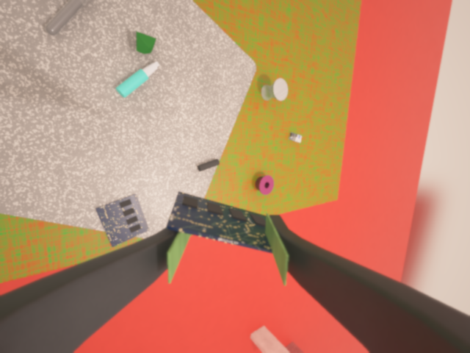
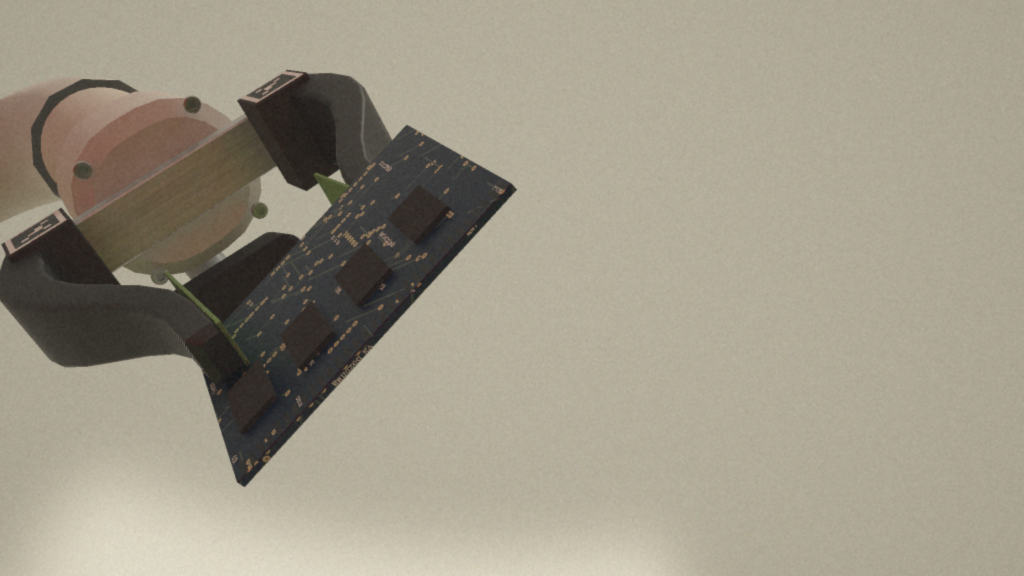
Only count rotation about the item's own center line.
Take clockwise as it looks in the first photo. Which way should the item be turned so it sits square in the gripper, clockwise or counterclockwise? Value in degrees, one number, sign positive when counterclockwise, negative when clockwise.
17
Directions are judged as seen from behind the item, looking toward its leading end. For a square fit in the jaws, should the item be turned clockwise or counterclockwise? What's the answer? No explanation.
Counterclockwise
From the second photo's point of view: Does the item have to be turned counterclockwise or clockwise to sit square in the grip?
Clockwise
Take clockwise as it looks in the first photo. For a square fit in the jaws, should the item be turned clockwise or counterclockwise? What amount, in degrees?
Counterclockwise, 17°
